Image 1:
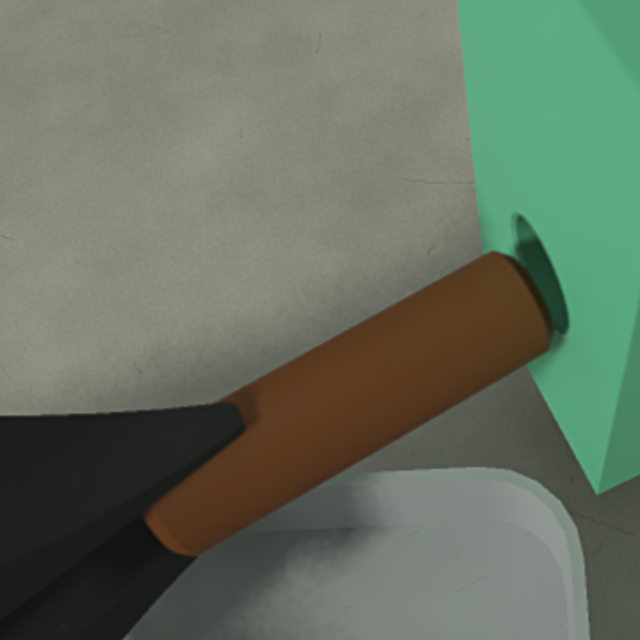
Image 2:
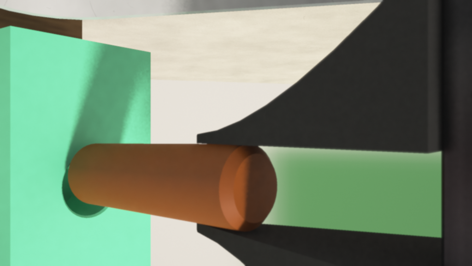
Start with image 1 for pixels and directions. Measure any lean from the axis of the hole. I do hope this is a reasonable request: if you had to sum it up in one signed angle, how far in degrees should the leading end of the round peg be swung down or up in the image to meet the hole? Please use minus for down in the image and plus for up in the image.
-6°

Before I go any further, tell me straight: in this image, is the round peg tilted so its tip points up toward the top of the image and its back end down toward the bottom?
Yes

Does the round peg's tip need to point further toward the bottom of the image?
Yes

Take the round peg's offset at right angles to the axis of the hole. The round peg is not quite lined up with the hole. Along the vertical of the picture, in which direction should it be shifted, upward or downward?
Upward

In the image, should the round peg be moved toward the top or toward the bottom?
Top

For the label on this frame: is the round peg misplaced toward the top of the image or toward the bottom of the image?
Bottom

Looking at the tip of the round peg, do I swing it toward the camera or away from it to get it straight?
Toward

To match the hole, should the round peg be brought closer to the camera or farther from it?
Closer
